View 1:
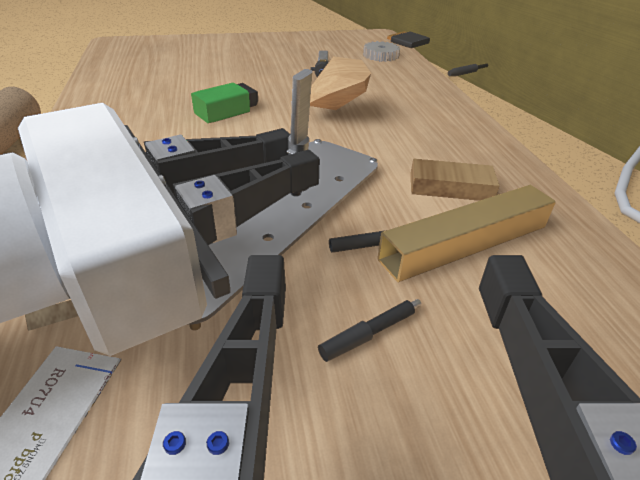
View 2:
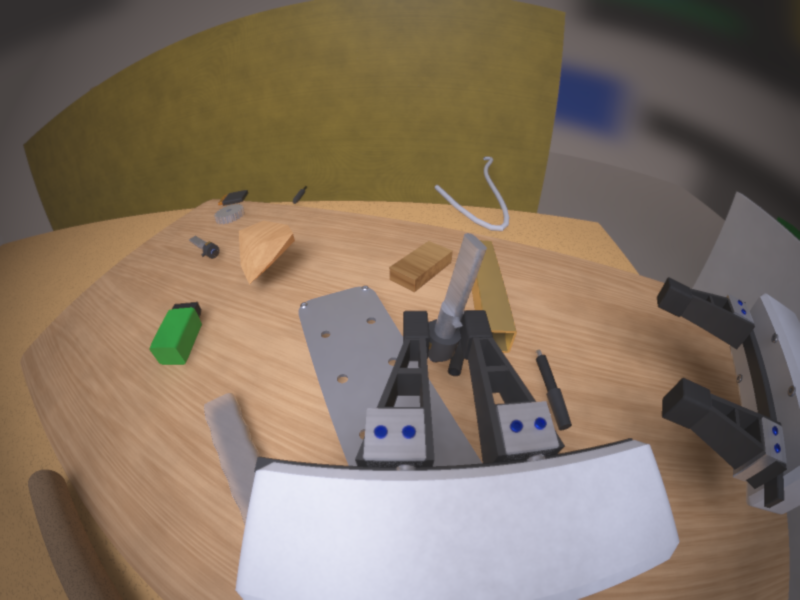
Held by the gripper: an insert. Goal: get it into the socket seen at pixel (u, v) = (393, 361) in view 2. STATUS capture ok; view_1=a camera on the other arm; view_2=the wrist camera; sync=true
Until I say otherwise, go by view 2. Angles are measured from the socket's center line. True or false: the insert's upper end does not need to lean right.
true
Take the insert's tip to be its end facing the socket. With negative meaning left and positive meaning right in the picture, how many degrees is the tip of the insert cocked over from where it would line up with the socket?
-8°
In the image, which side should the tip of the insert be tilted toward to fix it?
Right
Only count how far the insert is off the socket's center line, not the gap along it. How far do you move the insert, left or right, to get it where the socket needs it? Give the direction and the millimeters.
21.2 mm left
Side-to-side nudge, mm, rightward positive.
-21.2 mm
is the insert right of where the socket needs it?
yes
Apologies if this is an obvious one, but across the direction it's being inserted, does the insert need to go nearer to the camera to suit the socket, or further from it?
further
